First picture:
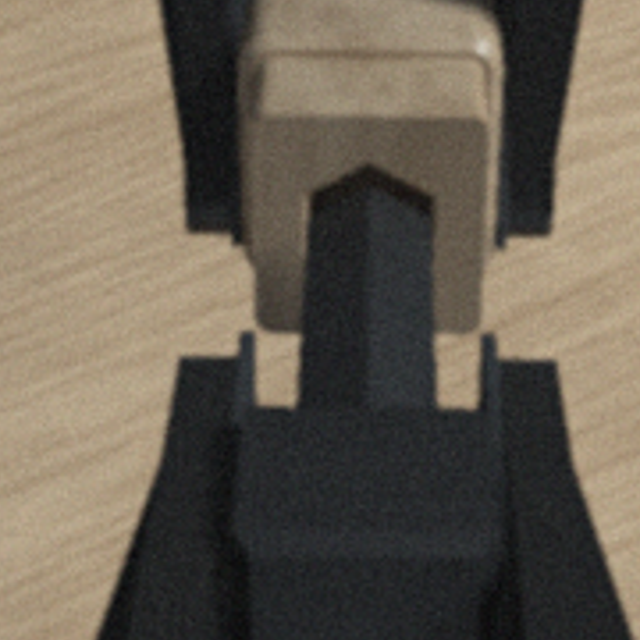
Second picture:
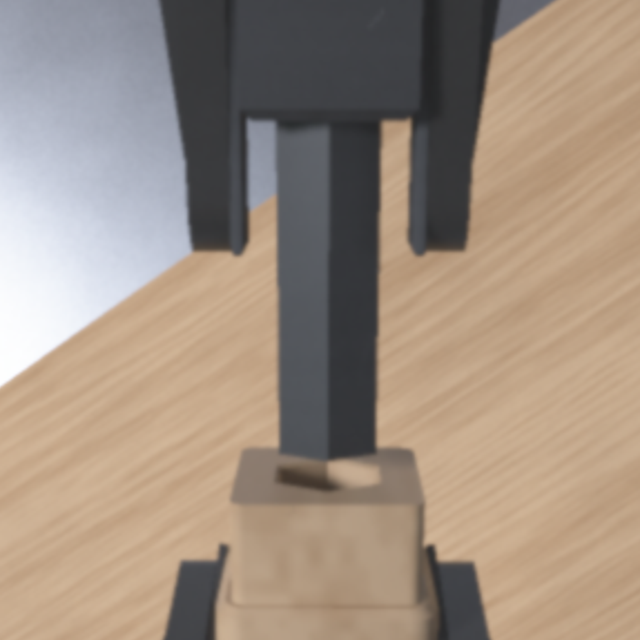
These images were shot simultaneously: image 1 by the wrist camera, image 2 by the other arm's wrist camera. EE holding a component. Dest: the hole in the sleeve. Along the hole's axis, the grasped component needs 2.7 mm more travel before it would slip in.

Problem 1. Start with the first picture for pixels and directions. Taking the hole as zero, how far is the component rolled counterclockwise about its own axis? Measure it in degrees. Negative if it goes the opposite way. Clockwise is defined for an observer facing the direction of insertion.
0

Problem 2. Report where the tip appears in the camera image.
(368, 247)

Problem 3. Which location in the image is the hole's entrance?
(368, 229)

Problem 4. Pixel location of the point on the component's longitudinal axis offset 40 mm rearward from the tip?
(365, 605)

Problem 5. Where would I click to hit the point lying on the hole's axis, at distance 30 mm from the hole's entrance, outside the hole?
(366, 471)

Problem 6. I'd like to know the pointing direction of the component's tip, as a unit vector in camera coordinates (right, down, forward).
[0.02, -0.55, 0.84]

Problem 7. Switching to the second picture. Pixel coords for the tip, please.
(327, 446)

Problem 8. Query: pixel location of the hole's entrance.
(327, 474)

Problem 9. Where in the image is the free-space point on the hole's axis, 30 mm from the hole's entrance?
(328, 147)

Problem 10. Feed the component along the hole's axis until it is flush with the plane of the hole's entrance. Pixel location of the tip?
(327, 474)

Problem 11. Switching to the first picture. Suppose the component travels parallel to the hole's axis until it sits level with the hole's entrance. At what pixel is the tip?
(368, 229)
